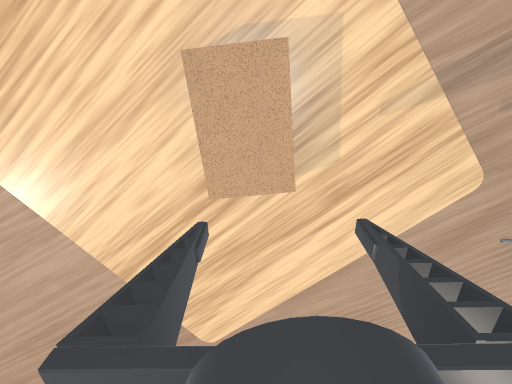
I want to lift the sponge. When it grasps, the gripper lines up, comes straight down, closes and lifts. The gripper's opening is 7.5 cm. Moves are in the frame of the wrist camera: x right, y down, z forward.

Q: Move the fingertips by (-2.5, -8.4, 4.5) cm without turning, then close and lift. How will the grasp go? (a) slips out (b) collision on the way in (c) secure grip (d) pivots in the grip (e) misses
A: c

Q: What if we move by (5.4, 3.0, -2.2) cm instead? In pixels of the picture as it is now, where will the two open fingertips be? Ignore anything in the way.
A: (325, 304) and (502, 302)

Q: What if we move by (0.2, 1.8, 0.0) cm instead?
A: (211, 262) and (358, 260)

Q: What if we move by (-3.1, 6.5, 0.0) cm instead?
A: (148, 354) and (294, 353)

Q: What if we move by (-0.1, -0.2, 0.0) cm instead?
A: (207, 225) and (354, 222)

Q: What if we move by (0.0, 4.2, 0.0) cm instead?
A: (208, 309) and (355, 307)

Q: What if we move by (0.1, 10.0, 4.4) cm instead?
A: (221, 365) and (331, 364)

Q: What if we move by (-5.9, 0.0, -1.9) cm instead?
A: (66, 234) and (236, 231)
